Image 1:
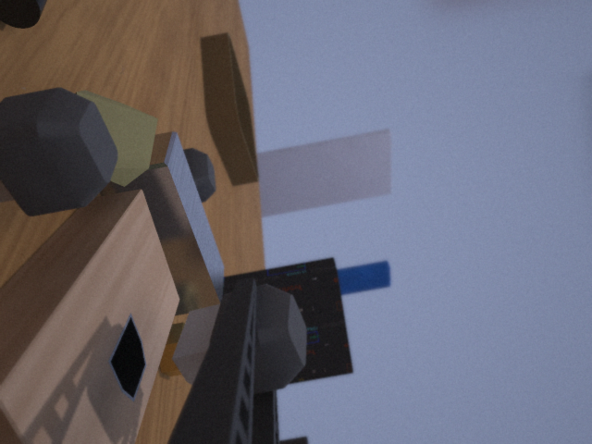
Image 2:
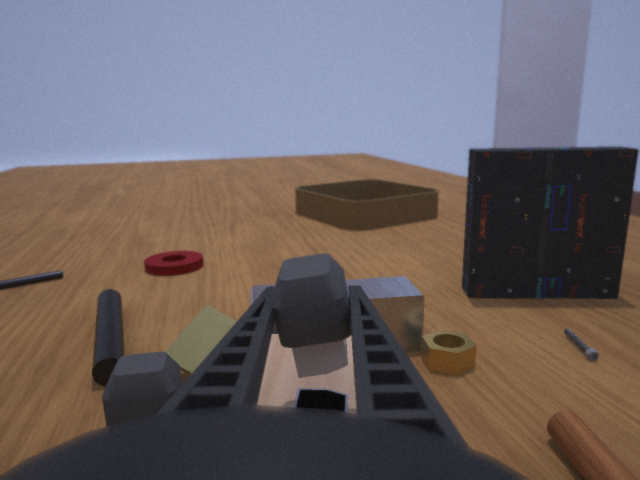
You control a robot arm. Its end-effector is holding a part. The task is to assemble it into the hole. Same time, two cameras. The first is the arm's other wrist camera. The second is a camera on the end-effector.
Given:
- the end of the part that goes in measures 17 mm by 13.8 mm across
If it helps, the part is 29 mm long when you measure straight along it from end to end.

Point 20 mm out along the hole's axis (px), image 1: [206, 346]
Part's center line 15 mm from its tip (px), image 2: [314, 311]
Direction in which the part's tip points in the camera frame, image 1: [-0.95, 0.25, 0.19]
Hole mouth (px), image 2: [320, 406]
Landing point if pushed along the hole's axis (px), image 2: [324, 406]
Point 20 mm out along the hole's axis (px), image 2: [319, 344]
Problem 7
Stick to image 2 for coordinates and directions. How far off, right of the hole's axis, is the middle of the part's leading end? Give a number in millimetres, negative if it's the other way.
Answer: 1.3
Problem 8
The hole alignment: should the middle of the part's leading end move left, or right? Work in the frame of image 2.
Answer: Left
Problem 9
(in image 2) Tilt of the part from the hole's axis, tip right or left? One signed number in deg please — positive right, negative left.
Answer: 9.0
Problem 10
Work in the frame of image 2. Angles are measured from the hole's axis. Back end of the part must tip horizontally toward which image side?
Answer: Right
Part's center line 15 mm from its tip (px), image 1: [245, 340]
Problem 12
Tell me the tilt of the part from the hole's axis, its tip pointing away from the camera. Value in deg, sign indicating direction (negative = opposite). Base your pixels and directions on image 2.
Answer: 6.3
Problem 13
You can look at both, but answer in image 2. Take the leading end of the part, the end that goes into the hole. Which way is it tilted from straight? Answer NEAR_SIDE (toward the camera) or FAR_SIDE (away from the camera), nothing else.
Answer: FAR_SIDE
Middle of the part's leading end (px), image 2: [323, 357]
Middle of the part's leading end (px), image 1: [192, 352]
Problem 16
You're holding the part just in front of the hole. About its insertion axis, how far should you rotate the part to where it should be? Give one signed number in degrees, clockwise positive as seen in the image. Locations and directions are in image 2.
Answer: +3.8°
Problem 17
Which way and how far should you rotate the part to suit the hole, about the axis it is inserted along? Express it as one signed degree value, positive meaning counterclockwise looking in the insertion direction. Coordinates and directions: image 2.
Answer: -3.8°
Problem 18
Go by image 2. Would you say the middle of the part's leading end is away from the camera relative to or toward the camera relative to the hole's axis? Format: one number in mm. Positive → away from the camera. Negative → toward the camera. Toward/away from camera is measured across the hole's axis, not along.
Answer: -0.1
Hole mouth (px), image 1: [130, 359]
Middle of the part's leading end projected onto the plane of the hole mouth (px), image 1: [132, 363]
